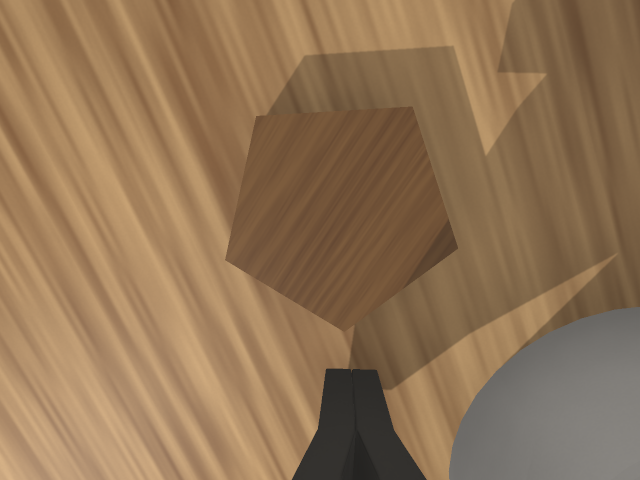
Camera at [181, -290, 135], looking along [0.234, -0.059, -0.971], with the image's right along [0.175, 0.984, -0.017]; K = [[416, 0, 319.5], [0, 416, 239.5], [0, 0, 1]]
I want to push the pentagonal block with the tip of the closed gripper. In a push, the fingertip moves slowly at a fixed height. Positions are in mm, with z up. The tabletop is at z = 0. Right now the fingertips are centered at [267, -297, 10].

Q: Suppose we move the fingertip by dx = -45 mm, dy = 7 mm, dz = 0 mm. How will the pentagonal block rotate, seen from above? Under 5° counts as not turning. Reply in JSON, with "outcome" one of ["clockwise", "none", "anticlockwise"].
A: {"outcome": "none"}

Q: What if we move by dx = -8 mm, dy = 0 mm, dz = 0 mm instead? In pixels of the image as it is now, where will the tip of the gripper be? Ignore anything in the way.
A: [346, 378]
